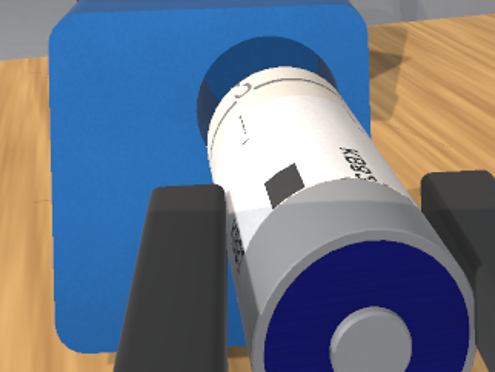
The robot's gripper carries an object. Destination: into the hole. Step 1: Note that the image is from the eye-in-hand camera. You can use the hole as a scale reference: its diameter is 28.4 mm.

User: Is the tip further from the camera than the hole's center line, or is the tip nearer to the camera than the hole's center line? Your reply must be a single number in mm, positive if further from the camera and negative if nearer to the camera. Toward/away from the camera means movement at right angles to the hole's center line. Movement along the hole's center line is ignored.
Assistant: 0.4
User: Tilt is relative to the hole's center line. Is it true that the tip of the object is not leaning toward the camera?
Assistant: No
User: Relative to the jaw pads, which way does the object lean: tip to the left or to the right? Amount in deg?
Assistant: 7° left
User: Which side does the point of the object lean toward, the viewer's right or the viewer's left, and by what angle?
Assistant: The viewer's left, 6°
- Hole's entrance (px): (268, 108)
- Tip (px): (280, 138)
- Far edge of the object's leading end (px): (292, 207)
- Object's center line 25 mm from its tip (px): (314, 217)
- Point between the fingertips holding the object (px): (323, 213)
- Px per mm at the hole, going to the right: 5.1
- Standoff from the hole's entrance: 14.2 mm
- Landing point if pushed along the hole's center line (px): (274, 109)
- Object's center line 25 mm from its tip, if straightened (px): (293, 208)
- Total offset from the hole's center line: 1.1 mm
